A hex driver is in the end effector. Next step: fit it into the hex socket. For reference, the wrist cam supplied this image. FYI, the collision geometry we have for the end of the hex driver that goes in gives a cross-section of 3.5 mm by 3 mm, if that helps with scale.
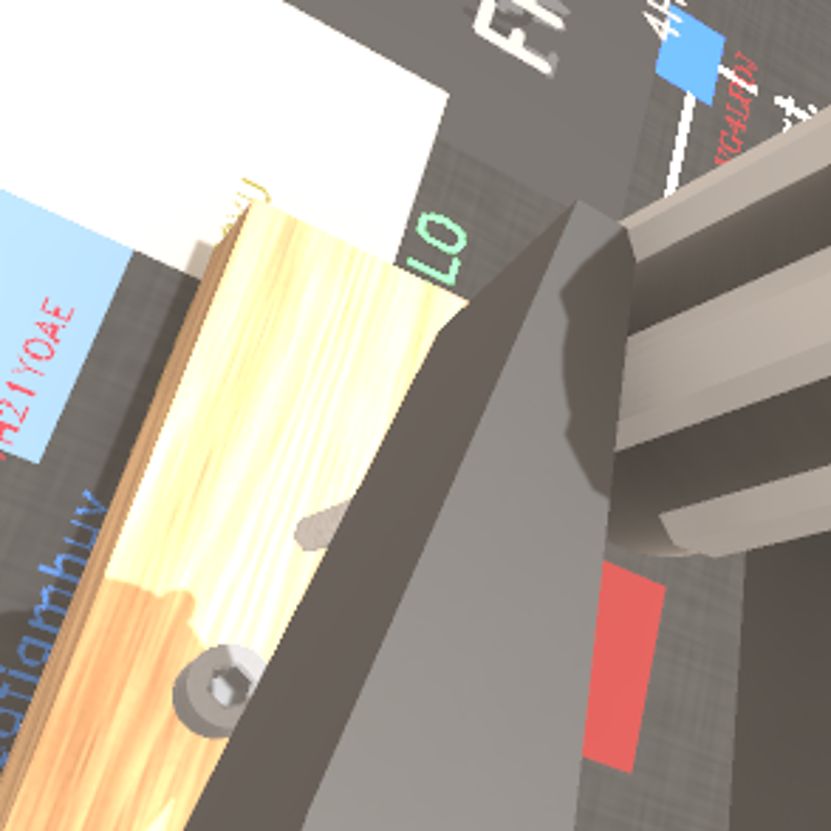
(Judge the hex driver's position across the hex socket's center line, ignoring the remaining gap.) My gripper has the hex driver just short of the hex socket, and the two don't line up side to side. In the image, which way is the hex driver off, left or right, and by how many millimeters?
Left, 2 mm
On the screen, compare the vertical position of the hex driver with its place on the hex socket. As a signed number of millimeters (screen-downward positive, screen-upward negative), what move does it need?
+8 mm
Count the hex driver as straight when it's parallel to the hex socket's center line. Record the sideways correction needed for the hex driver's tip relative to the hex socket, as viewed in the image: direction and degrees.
Right, 3°
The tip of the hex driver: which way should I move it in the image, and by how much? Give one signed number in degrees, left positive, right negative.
-3°
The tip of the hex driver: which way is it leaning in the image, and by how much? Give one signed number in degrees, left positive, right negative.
3°
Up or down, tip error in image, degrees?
Up 10°
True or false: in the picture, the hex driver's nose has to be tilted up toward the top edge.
False
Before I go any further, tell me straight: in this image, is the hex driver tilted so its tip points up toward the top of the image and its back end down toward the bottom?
Yes
